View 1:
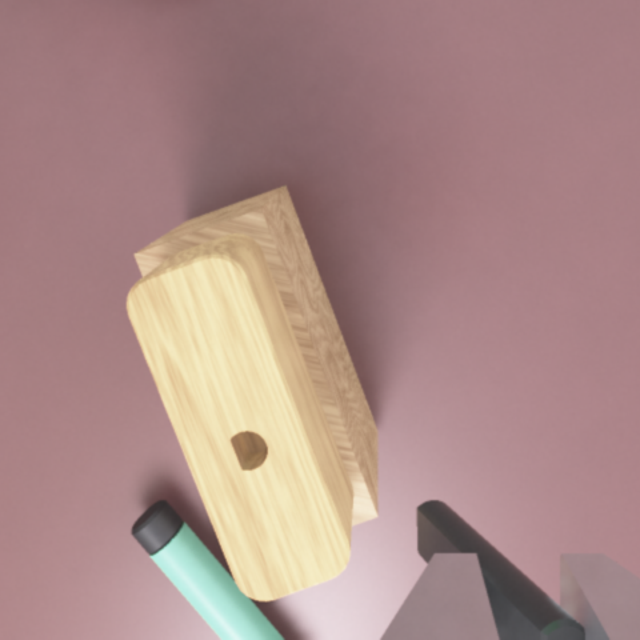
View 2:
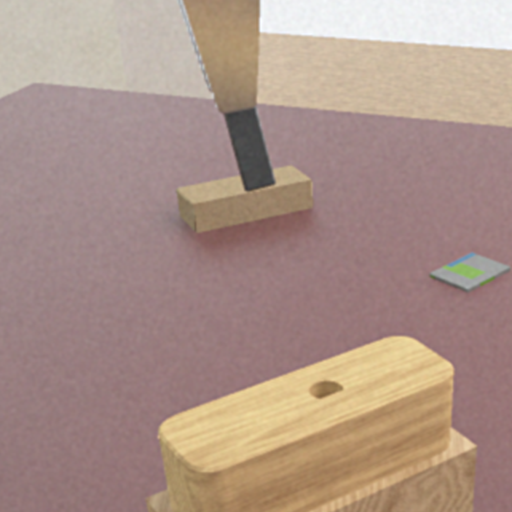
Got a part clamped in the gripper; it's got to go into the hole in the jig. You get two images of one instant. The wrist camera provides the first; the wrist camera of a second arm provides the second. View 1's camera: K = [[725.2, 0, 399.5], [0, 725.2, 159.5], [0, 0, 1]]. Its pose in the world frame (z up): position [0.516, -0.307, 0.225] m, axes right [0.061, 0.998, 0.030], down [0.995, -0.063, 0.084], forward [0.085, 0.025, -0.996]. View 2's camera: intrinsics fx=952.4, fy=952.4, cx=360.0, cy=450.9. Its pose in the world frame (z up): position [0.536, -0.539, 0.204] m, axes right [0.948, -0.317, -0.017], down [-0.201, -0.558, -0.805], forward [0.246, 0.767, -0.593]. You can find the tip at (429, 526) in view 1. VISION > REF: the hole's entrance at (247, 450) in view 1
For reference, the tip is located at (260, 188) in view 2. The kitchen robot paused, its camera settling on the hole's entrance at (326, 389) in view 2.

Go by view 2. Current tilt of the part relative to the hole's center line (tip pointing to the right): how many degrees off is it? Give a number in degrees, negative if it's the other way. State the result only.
11

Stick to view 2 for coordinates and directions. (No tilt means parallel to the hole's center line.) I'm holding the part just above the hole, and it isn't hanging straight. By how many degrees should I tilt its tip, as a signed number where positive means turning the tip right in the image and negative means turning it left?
-11°

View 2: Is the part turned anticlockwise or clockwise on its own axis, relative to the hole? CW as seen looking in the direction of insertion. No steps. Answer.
clockwise

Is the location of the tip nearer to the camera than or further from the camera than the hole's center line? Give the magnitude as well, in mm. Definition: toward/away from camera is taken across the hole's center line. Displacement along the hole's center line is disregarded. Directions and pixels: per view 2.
further, 35.0 mm

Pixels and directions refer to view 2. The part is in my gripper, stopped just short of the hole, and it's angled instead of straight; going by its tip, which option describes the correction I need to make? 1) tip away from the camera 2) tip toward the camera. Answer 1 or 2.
1

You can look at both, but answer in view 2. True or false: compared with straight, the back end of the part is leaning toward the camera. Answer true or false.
false
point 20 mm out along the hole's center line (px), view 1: (228, 501)
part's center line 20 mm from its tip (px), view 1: (488, 585)
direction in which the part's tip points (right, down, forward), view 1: [-0.36, 0.06, 0.93]
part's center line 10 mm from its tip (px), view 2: (250, 149)
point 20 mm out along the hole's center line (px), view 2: (323, 320)
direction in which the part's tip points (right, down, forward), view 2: [0.24, 0.92, 0.32]
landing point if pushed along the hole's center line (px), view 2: (272, 326)
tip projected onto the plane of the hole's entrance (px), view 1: (416, 417)
